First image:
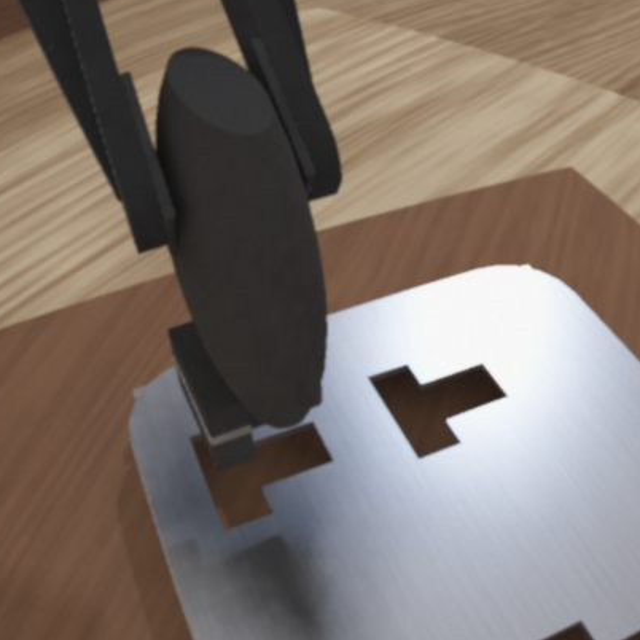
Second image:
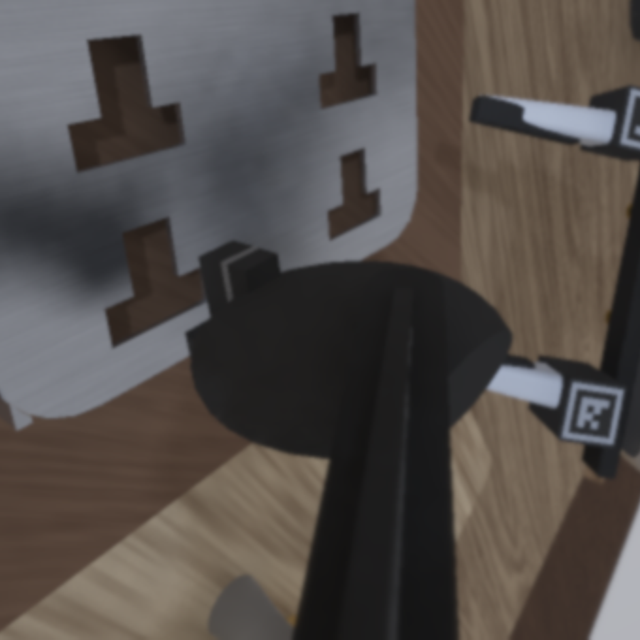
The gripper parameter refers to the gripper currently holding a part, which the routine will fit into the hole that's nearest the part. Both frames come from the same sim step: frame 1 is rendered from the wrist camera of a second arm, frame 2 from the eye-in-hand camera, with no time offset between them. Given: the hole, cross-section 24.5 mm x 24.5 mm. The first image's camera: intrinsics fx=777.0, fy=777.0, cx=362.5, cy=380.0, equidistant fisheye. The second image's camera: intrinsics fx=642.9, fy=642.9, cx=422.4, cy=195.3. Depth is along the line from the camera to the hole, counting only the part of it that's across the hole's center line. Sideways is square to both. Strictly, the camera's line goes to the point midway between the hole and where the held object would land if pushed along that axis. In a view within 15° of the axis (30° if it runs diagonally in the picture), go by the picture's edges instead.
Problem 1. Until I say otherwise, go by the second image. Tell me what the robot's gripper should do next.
Roll the part 2° clockwise, as seen from its tail end. Shift the part 2.1 mm toward the bottom of the picture and 2.7 mm to the near side. Then guide it straight in.
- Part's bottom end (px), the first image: (256, 409)
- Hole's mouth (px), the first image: (265, 461)
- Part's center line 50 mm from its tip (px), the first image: (222, 152)
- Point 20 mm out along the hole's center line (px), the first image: (251, 390)
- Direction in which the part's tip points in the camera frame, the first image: [0.00, 0.70, 0.71]
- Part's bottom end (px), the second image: (222, 292)
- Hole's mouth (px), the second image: (155, 275)
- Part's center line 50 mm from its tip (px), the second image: (416, 365)
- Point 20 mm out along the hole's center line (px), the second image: (213, 300)
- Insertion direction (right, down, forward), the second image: [-0.82, -0.19, 0.54]
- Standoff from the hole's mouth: 18.6 mm
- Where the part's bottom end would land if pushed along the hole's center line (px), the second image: (168, 270)
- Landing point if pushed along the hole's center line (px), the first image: (269, 474)
